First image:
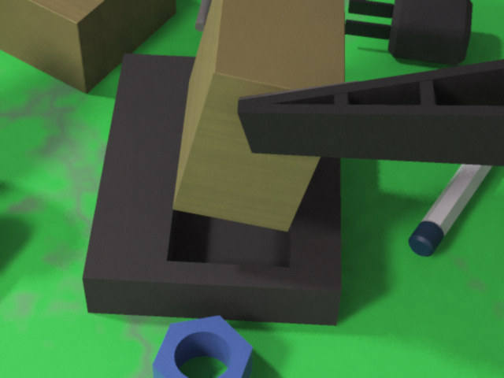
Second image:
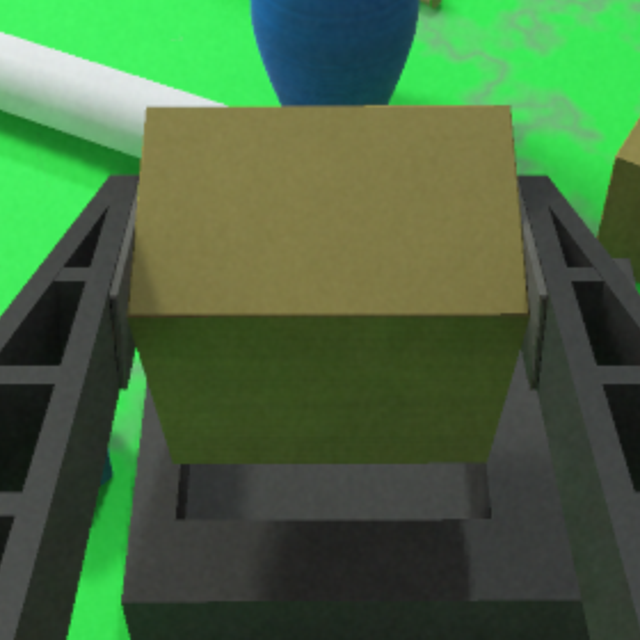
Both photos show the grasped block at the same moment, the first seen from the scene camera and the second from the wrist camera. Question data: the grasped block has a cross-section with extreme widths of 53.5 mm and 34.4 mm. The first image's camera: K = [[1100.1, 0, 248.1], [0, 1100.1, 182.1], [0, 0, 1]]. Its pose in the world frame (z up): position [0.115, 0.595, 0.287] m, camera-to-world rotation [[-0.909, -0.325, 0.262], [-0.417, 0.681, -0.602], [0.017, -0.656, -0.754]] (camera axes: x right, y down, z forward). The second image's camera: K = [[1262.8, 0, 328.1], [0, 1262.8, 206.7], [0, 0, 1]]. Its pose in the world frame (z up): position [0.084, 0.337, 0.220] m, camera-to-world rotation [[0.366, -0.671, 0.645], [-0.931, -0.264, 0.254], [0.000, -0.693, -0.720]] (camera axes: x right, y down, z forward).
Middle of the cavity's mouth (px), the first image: (233, 193)
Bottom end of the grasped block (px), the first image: (236, 153)
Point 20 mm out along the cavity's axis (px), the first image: (234, 151)
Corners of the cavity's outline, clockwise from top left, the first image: (183, 127), (294, 132), (290, 267), (166, 261)
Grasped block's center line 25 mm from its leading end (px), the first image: (255, 97)
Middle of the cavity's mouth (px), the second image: (333, 431)
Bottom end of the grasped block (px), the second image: (329, 371)
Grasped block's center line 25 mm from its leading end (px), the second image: (329, 307)
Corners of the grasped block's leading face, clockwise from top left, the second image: (185, 285), (474, 285), (486, 463), (173, 464)
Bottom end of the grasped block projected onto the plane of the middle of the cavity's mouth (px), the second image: (329, 433)
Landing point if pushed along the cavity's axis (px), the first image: (235, 195)
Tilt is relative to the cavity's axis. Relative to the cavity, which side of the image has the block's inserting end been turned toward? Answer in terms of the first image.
Left
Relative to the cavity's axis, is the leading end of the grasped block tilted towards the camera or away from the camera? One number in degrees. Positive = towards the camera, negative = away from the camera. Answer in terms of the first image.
-1.0
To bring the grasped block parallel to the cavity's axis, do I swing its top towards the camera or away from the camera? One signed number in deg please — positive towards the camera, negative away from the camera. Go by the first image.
-1.0
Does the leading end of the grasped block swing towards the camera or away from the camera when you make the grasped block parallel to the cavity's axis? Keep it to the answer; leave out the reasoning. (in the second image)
Towards
